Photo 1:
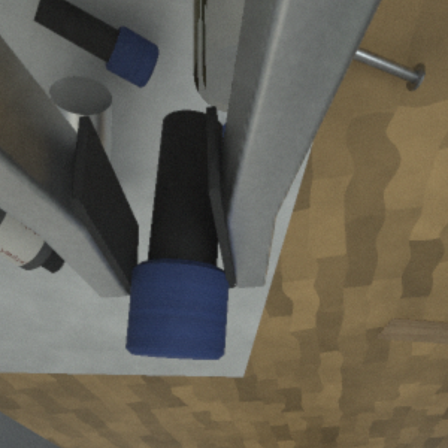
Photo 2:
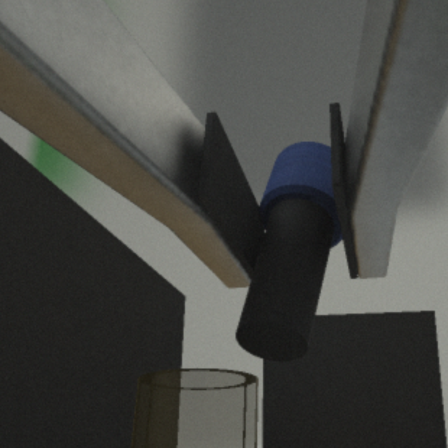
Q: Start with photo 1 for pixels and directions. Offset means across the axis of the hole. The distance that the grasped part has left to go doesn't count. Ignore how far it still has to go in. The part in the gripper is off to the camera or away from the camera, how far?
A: Away from the camera, 6 mm.
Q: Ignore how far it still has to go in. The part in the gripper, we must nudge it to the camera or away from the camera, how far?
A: To the camera, 6 mm.
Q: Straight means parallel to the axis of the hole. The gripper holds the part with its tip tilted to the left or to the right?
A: The tip is tilted to the right.
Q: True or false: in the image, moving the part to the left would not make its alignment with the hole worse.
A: False
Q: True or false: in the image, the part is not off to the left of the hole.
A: False
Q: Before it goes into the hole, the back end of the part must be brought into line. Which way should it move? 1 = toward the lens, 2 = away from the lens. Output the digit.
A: 1
